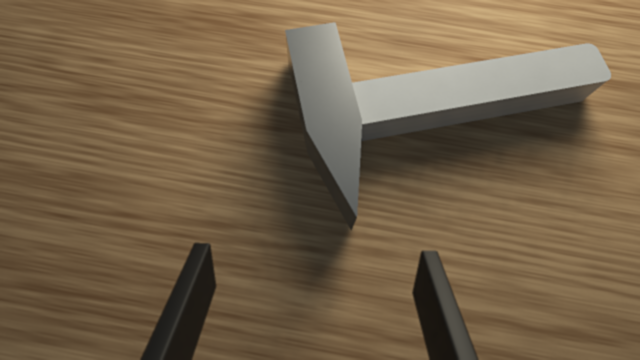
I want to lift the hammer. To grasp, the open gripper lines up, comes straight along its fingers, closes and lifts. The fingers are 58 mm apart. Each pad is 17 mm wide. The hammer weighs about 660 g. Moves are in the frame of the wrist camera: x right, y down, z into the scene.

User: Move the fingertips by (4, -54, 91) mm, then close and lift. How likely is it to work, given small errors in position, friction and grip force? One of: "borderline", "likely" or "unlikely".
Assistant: borderline

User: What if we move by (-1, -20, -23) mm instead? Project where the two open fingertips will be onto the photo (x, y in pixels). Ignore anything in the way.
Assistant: (180, 202) and (437, 210)

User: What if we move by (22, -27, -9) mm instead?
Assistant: (287, 170) and (508, 177)

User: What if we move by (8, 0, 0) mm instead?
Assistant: (242, 266) and (444, 272)

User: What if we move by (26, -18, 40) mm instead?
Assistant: (309, 196) and (457, 201)

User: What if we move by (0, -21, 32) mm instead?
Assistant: (237, 189) and (394, 195)

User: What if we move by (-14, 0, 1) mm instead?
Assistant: (165, 265) and (366, 271)
